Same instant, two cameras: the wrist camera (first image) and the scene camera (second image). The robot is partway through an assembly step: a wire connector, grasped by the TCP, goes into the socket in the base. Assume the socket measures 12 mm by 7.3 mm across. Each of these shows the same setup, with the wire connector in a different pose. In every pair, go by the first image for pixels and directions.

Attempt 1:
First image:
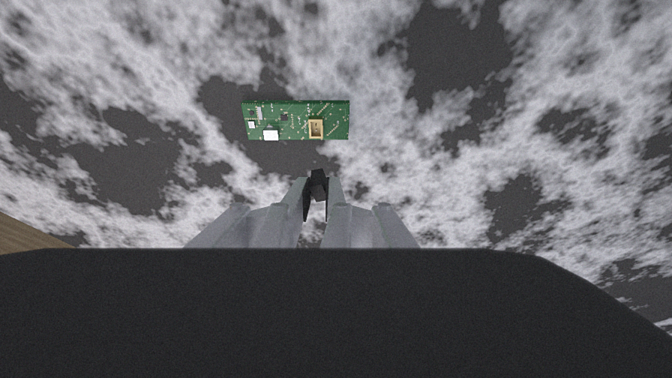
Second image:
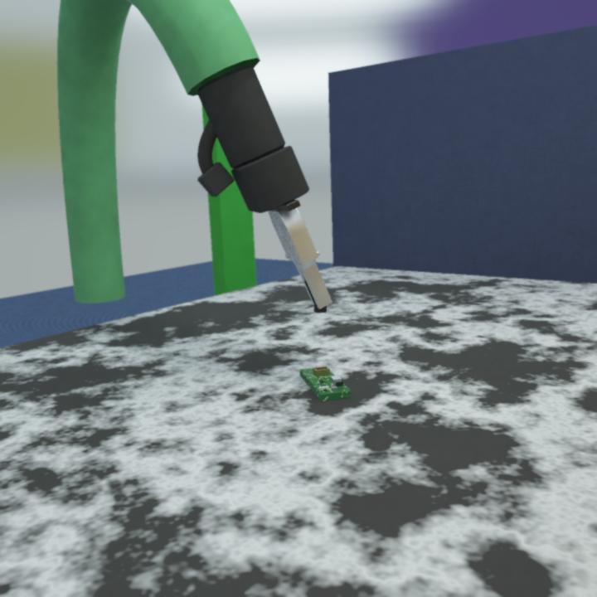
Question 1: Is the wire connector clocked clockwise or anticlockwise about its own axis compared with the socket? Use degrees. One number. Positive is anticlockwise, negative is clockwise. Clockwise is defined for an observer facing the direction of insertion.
16
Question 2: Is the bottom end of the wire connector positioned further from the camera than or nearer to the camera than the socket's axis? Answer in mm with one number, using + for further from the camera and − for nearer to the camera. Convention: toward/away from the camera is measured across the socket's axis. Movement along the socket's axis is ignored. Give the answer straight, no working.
1.3
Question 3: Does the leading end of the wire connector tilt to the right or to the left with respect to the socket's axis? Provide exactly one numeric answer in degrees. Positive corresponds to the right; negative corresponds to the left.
-1
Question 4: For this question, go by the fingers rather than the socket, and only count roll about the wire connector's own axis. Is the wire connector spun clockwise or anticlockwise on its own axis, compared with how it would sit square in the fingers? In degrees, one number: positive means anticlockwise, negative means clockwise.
16
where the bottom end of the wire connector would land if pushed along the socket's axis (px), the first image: [322, 131]
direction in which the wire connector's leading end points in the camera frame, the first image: [0.01, -0.72, 0.69]

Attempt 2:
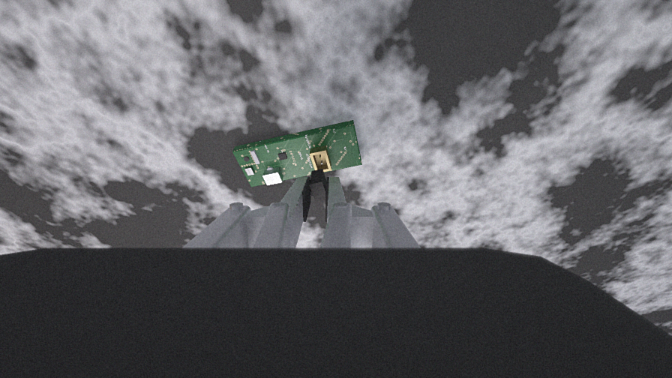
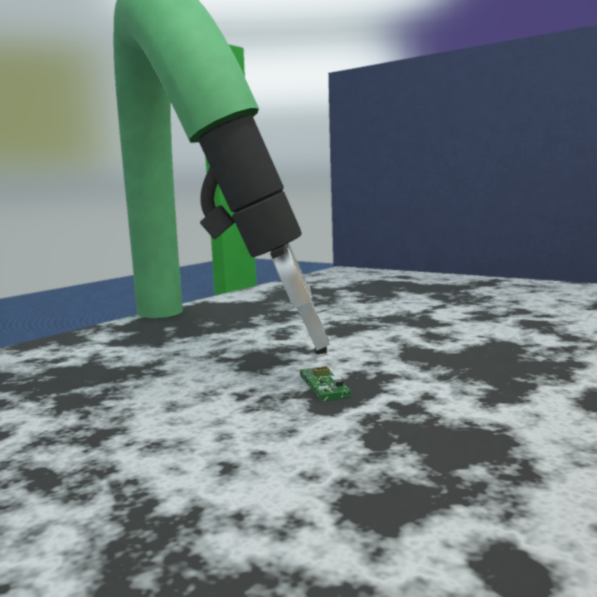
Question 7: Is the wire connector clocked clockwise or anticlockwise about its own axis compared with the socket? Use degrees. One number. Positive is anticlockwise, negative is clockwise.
0
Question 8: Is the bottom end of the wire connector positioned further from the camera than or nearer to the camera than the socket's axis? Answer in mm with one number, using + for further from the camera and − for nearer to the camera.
0.1
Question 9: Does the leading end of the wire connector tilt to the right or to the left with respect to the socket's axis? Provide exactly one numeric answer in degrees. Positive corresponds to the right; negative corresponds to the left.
0
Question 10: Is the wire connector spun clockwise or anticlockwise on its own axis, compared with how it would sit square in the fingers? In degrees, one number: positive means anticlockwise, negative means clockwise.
13
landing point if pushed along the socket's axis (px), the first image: [320, 162]
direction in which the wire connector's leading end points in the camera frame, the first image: [0.00, -0.61, 0.79]

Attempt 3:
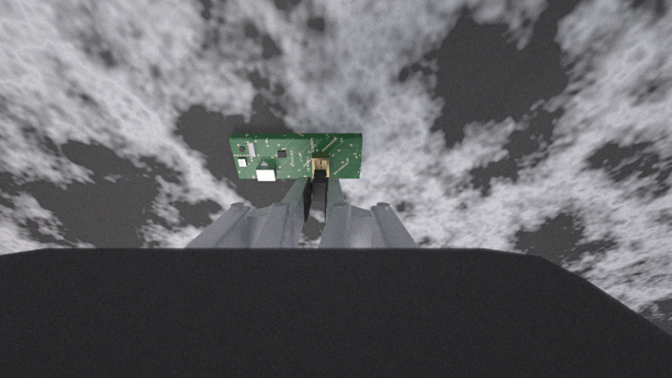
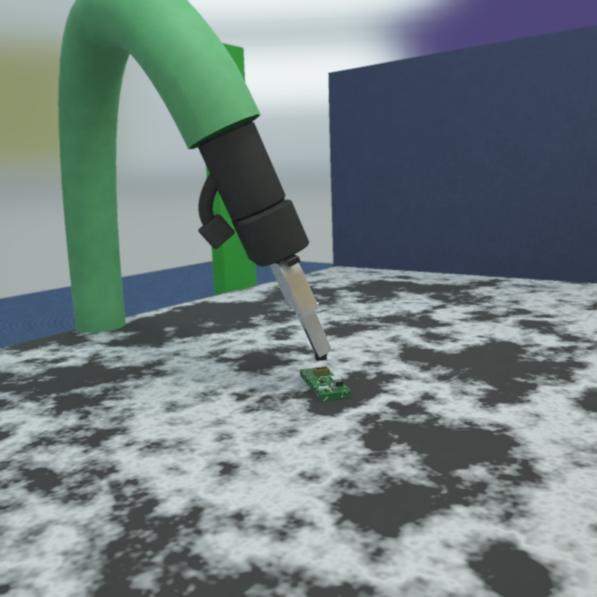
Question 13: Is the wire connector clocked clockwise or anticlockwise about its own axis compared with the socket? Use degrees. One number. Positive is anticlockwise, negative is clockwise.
0
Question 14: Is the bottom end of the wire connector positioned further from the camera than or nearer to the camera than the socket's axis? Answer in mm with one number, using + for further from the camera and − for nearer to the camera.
0.0
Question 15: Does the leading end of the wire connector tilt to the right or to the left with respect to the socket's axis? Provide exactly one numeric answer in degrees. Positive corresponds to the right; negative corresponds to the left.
0
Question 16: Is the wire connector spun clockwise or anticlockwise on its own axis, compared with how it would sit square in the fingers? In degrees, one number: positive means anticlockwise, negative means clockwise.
0
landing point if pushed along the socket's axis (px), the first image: [320, 168]
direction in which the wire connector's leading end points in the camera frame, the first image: [0.00, -0.61, 0.79]

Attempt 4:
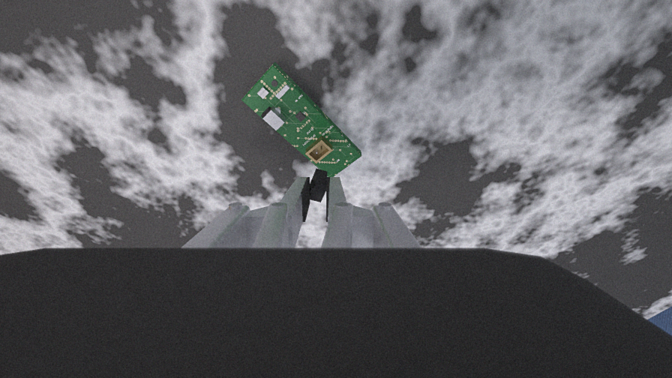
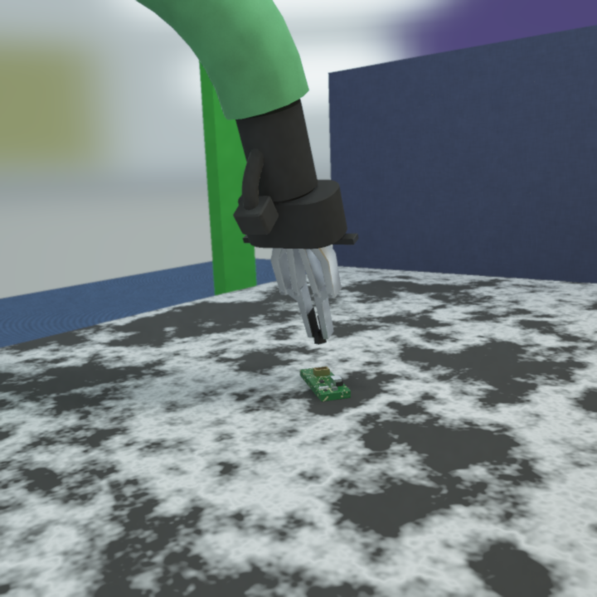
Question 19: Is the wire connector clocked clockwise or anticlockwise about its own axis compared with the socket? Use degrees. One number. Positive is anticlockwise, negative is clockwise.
27
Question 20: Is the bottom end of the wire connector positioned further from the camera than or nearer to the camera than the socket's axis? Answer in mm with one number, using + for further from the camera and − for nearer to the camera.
1.3
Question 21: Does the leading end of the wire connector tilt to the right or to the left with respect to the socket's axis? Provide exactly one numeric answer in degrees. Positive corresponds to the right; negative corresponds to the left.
-2
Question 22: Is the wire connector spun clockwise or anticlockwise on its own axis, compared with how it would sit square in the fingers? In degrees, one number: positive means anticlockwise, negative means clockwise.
-21
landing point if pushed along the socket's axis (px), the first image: [320, 154]
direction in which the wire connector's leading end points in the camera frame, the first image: [-0.03, -0.64, 0.77]

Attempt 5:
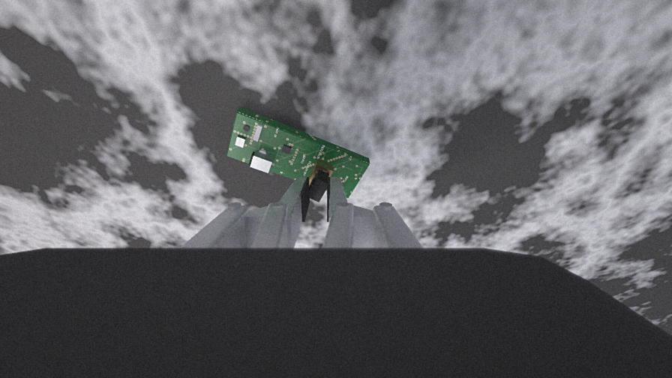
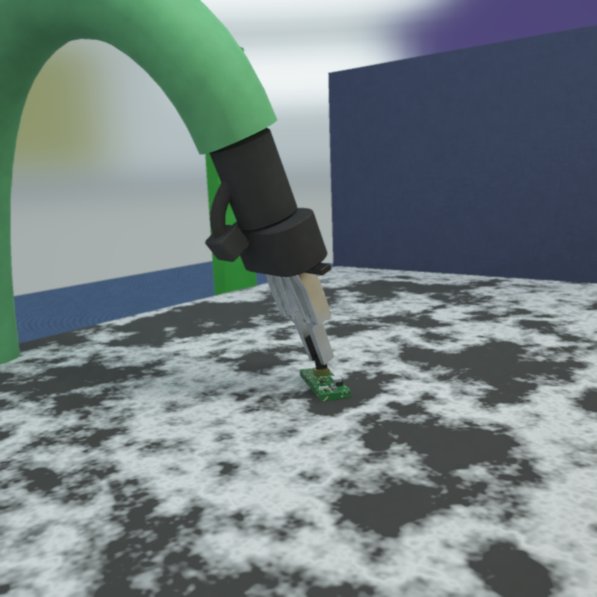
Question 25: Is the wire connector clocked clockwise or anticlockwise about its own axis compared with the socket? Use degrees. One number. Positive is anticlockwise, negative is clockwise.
-3
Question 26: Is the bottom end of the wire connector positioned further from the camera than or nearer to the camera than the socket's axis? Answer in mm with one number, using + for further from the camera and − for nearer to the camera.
0.1
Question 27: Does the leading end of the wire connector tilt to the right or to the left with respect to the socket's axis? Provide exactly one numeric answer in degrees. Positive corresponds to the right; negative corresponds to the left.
2
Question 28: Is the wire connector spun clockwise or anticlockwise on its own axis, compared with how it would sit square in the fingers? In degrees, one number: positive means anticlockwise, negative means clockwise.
-27
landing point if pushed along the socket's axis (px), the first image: [319, 178]
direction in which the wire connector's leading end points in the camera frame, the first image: [0.02, -0.49, 0.87]

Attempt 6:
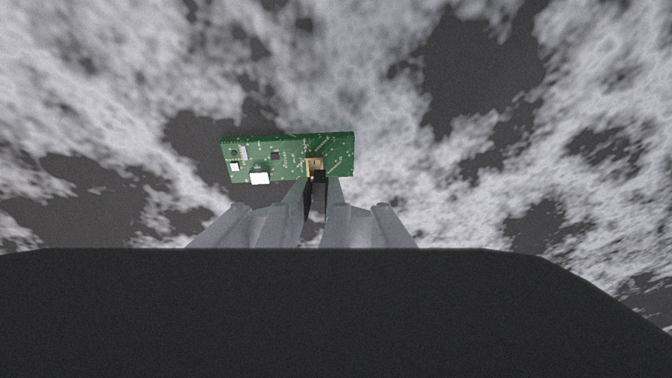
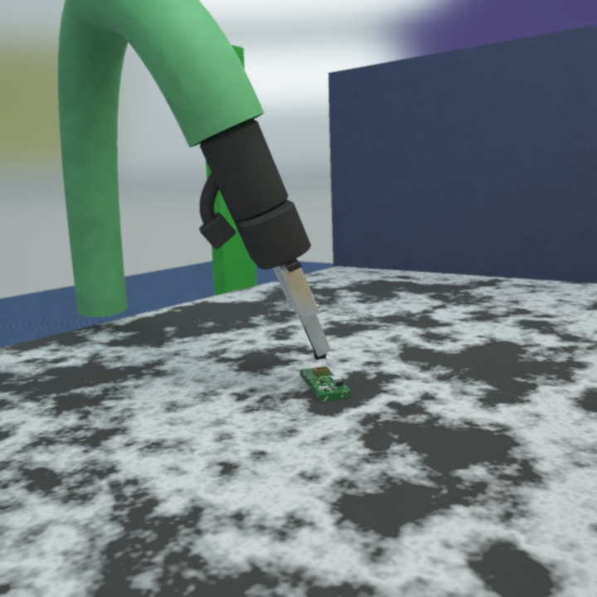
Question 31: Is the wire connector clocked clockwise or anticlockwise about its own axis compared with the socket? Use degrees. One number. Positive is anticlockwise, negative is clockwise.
-1
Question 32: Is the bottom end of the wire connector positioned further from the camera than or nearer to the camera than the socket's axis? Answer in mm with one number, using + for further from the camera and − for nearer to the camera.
-0.1
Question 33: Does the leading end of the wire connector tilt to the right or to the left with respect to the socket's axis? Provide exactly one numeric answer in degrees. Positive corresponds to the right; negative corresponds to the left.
4
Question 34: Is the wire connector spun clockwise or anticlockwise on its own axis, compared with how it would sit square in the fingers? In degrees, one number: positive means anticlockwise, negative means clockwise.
0
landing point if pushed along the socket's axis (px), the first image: [319, 168]
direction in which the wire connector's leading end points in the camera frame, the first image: [0.00, -0.61, 0.79]
